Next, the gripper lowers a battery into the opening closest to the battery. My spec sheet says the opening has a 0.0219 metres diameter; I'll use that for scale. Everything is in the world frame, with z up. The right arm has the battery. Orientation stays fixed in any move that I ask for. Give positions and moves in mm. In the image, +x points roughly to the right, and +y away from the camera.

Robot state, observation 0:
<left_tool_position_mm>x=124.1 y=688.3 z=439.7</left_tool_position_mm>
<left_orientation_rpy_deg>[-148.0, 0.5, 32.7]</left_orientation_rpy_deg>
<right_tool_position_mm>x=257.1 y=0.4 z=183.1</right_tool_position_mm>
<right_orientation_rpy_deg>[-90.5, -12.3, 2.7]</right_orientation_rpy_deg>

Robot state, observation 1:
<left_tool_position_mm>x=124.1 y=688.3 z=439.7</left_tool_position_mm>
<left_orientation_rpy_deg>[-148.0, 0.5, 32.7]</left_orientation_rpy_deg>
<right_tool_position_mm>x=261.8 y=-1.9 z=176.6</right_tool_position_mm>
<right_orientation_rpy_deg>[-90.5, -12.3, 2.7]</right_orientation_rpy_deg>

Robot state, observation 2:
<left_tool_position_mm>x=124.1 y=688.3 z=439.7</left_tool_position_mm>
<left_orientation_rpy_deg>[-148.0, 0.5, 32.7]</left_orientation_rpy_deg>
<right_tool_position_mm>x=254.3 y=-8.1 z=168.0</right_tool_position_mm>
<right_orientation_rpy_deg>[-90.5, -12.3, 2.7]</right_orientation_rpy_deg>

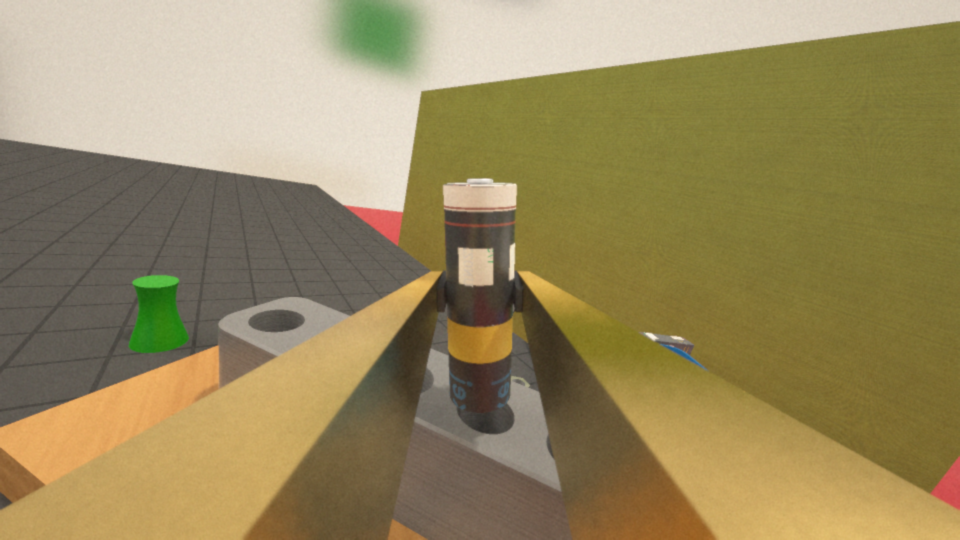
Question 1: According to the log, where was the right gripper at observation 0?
x=257.1 y=0.4 z=183.1

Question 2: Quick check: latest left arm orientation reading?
[-148.0, 0.5, 32.7]

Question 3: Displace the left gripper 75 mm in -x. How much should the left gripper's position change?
x=-75.0 y=0.0 z=0.0
